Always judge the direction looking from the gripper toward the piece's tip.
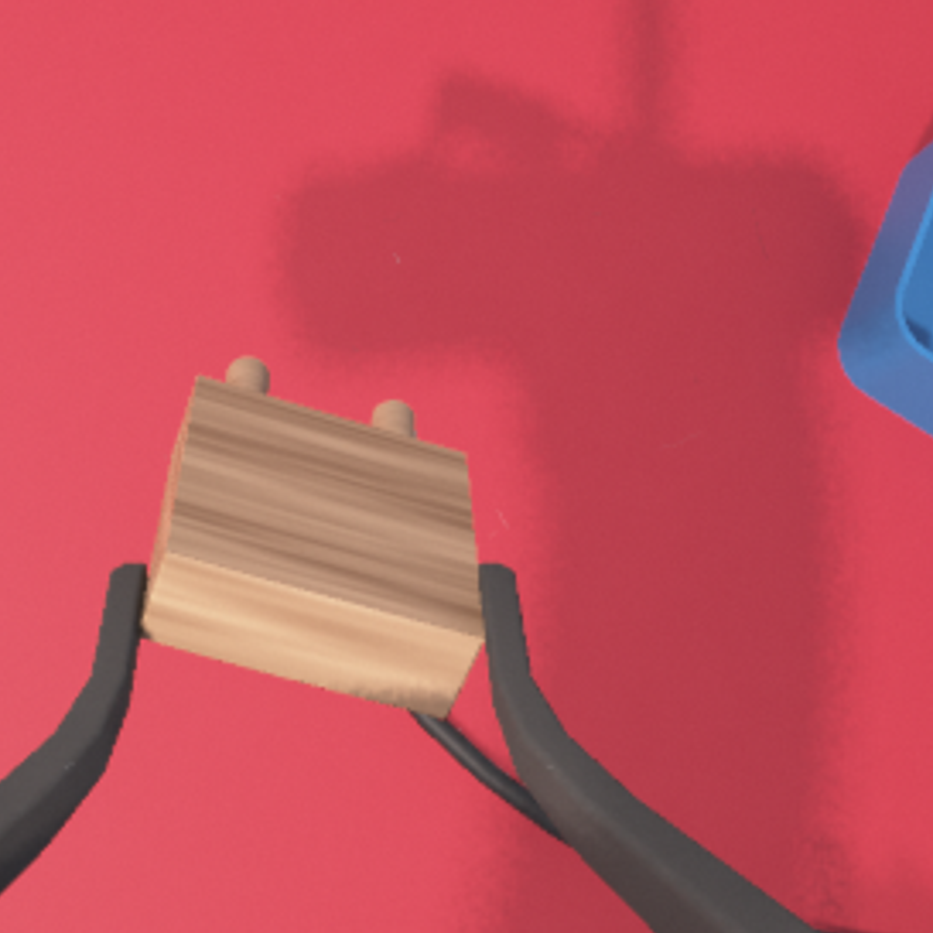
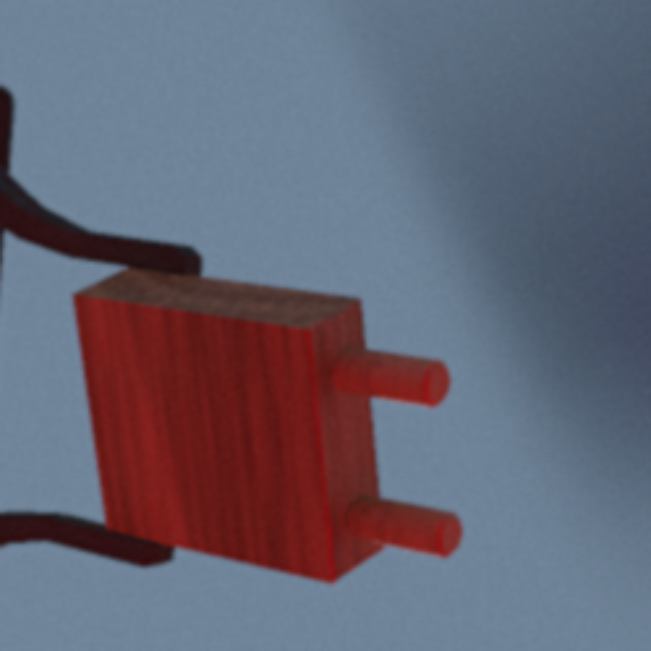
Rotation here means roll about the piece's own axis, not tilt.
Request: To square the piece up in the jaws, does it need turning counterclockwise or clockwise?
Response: Counterclockwise
